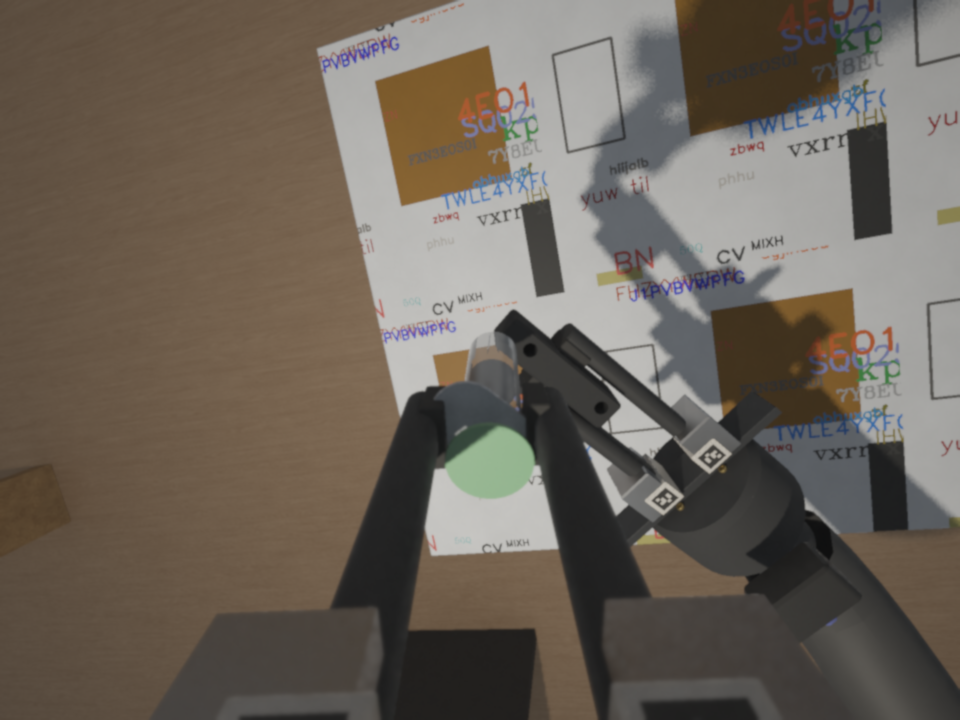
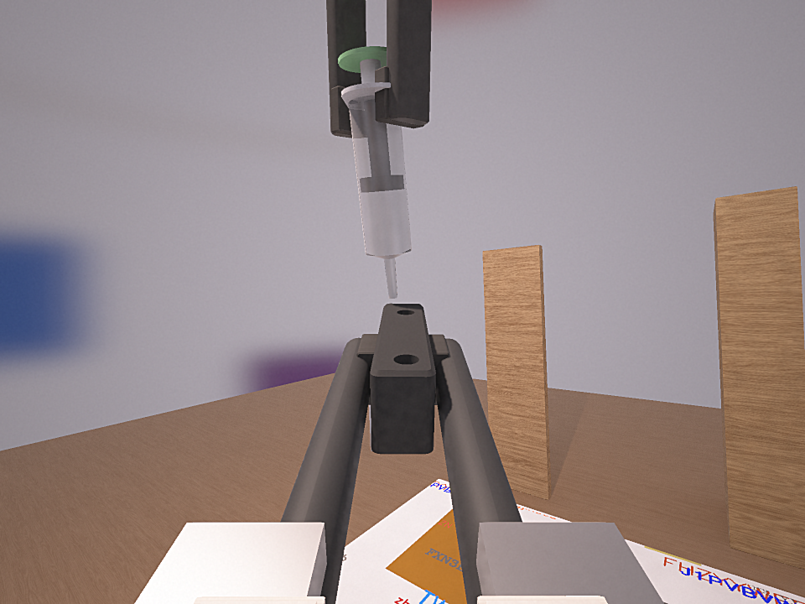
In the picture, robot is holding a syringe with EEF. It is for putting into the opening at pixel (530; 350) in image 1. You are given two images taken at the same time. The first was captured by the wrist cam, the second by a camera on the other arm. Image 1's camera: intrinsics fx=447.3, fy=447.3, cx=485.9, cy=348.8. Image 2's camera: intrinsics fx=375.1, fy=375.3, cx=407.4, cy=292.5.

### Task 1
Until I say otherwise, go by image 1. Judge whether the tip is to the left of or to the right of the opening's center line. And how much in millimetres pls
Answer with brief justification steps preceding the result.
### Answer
Tip at [493, 336], opening at [530, 350]
Gap along the axis ≈ 1.8 mm
Pushed straight in, it lands at [493, 335]
Its miss has a component of 32.4 px left
Scale that way ≈ 1.95 px/mm
Offset = 32.4 / 1.95 = 16.6 mm
So: left, 16.6 mm
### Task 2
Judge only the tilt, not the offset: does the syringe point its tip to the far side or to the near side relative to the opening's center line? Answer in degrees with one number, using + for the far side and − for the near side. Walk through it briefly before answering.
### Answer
Tip at [493, 336]
50 mm back along its center line: [492, 380]
If it were straight, that would be at [497, 370]
The difference has a component of 8.8 px to the far side
At about 2.32 px/mm, that's 8.8 / 2.32 = 3.8 mm
Its rear end leans asin(3.8 / 50) = 4° that way, so its tip points to the near side
So: -4
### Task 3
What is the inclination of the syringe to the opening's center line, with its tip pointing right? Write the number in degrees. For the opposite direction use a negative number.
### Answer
+4
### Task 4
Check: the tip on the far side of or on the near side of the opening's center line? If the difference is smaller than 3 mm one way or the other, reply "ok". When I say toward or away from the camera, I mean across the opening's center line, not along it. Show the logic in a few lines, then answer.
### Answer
Image 1: tip at [493, 336], opening at [530, 350]
Image 2: tip at [393, 297], opening at [405, 312]
Let g be the gap along the axis, d the offset away from image 1's camera, and s the offset to the right in image 1
s ≈ -16.6 mm
In image 1 it looks -12.9 mm out along the axis: 0.33 g + 0.94 d + 0.1 s = -12.9
In image 2 it looks 7.2 mm out along the axis: 0.96 g - 0.22 d - 0.16 s = 7.2
Solving: g = 1.8 mm, d = -12.6 mm
So: near side
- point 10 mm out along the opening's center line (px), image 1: [532, 356]
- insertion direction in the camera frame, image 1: [-0.02, -0.30, 0.95]
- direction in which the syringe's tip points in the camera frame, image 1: [0.03, -0.39, 0.92]
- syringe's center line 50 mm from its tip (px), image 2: [382, 191]
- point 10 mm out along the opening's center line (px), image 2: [405, 290]
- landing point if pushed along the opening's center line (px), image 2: [393, 301]
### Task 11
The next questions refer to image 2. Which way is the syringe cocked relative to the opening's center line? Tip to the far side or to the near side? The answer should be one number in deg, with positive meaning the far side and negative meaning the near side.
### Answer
+1
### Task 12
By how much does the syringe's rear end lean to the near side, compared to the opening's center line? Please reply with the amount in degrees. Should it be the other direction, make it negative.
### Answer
+1
